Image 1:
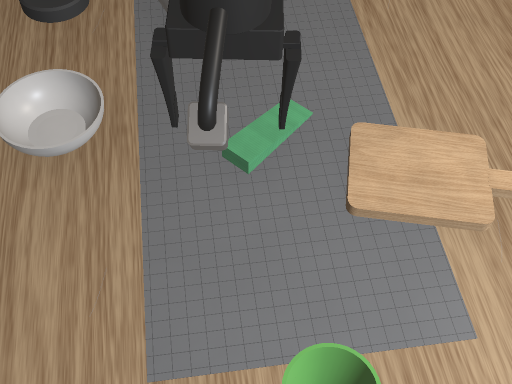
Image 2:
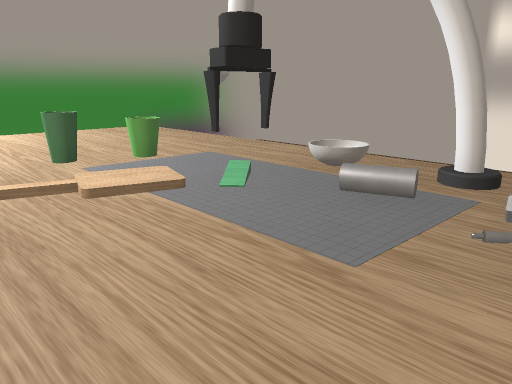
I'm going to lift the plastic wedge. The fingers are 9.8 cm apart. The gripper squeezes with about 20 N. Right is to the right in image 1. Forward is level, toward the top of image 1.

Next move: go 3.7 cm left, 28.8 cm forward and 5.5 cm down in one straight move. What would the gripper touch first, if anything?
The solid steel rod
